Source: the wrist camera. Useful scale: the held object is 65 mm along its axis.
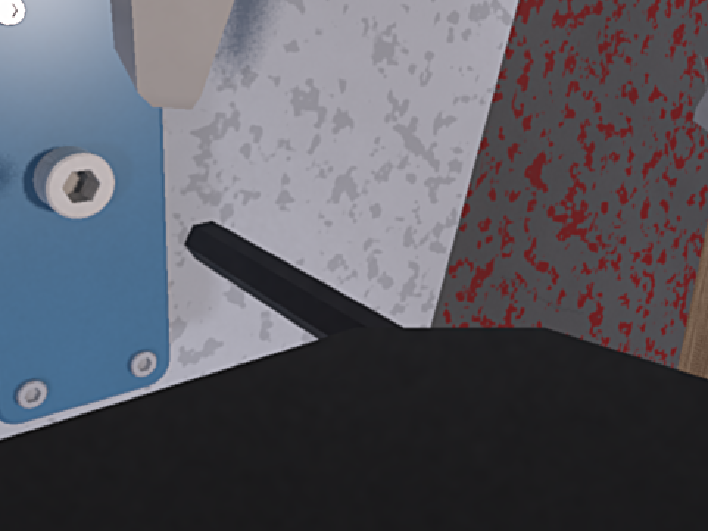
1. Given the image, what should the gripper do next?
Turn the held object 2 deg clockwise, as seen from its tail end. Shift the held object 1.2 mm left and 2.5 mm down in the image. Then slide it straight in.
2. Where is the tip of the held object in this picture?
[202, 239]
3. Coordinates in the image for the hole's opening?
[81, 186]
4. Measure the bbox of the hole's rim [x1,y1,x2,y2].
[63, 170, 99, 203]
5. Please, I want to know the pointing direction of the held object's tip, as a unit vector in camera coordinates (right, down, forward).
[-0.64, -0.16, 0.75]
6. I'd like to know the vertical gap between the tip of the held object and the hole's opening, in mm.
41.3 mm
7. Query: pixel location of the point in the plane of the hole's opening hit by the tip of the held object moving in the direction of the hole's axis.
[88, 169]
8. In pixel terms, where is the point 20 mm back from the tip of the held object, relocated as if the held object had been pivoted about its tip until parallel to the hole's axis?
[286, 289]
